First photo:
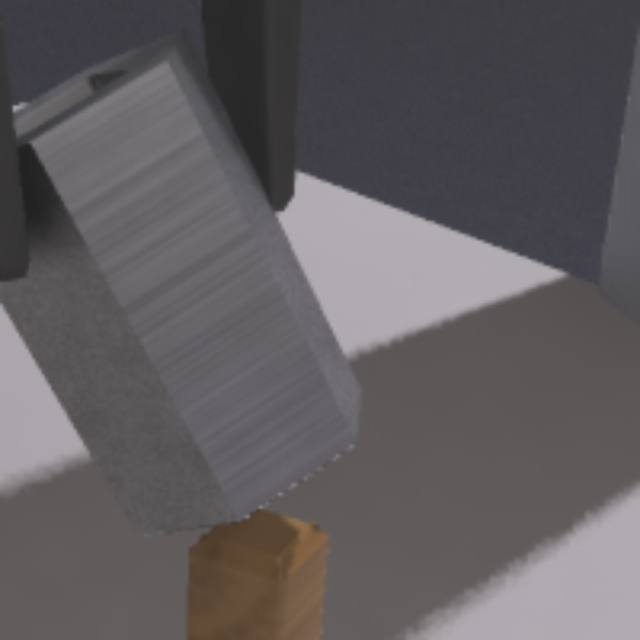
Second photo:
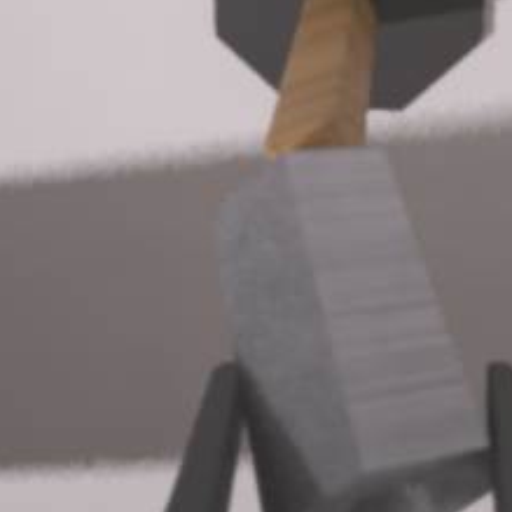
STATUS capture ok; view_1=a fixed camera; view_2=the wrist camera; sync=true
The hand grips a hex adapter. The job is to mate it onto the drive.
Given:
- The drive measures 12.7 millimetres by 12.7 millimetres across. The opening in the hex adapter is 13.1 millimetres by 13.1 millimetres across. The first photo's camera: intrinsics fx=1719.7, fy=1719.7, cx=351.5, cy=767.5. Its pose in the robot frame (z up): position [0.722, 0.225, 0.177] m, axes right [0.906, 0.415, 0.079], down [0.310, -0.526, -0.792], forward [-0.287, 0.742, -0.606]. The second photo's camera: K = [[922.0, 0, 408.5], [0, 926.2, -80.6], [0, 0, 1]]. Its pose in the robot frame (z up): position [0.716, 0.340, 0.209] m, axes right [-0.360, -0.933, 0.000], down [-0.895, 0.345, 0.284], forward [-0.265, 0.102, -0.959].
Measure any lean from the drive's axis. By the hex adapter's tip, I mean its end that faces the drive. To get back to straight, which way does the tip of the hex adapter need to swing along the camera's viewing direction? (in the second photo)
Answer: Away from the camera
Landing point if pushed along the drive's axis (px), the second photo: [315, 175]
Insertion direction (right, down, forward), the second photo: [0.00, -0.28, 0.96]
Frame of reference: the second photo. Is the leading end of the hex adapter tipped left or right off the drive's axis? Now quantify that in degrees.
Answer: 22° left
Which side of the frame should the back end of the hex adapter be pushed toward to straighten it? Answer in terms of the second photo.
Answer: Left
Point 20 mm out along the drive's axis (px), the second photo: [297, 244]
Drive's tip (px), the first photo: [260, 529]
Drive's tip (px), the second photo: [312, 167]
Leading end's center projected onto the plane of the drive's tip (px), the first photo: [249, 525]
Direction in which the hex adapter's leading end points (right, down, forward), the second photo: [-0.30, -0.63, 0.72]
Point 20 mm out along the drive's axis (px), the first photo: [268, 369]
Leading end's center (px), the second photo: [310, 204]
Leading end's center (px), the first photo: [252, 463]
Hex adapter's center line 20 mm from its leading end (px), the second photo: [342, 327]
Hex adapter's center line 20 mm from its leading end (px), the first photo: [168, 307]
